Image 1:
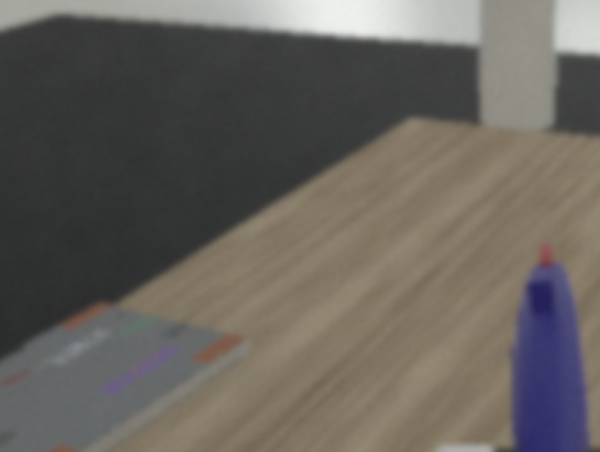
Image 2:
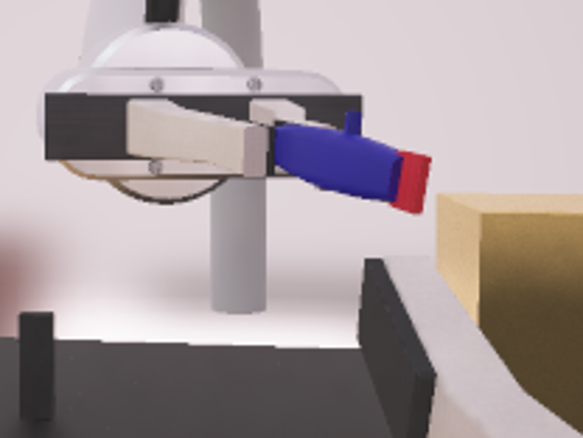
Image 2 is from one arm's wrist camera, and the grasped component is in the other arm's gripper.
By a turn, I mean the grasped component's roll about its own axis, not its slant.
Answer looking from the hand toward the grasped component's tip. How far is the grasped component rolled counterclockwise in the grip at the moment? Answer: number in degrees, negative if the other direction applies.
7
